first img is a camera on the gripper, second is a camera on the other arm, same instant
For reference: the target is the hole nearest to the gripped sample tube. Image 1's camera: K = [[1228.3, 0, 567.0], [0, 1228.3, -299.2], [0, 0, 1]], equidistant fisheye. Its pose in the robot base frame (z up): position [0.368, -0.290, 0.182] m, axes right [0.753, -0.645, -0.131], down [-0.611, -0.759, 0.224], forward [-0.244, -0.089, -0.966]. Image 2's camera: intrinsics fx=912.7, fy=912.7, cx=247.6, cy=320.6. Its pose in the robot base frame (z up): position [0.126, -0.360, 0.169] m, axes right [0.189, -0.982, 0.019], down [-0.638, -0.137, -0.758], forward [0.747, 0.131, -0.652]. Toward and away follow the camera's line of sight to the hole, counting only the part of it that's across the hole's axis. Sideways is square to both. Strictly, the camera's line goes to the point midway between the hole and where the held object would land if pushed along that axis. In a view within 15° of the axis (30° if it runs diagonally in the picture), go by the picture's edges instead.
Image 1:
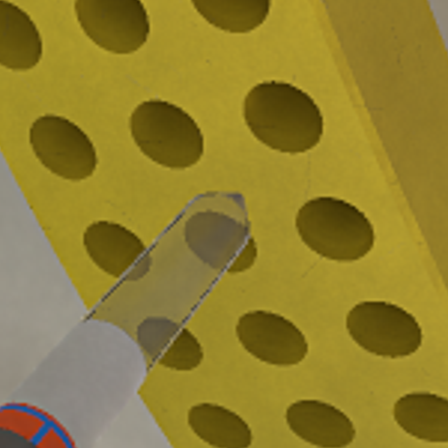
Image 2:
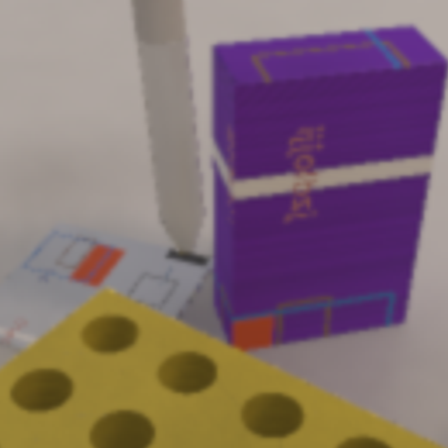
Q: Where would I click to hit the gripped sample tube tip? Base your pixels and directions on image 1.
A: [237, 199]
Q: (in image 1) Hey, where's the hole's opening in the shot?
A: [282, 117]
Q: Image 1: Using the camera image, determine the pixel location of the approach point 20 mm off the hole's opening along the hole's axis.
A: [233, 194]
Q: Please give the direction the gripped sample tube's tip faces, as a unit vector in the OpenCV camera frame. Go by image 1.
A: [0.08, -0.02, 1.00]
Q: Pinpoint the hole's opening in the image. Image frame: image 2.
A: [187, 372]
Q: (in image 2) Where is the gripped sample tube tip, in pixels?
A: [186, 253]
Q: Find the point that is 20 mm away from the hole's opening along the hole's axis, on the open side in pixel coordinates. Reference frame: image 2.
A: [185, 297]
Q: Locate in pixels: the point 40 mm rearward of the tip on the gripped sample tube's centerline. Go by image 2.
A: [162, 42]
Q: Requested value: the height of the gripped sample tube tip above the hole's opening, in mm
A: 26.4 mm
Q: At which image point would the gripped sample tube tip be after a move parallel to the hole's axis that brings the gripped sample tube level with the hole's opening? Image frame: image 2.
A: [189, 354]
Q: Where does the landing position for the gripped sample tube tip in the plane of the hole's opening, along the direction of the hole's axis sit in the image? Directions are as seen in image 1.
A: [302, 96]
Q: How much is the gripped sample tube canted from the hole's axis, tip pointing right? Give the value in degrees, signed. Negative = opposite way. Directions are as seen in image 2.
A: 4
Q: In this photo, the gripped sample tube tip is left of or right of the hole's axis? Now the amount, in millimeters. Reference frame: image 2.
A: Right, 0.5 mm
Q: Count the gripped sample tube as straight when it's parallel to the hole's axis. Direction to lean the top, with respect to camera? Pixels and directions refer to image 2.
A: Toward the camera.
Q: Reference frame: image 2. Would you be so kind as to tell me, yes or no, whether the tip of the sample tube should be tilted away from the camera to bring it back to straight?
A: Yes
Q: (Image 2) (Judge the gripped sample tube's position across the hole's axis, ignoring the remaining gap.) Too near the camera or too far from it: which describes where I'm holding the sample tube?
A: Too far from it.
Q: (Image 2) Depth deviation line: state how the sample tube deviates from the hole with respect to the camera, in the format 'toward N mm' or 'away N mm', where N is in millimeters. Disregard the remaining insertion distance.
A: away 5.4 mm
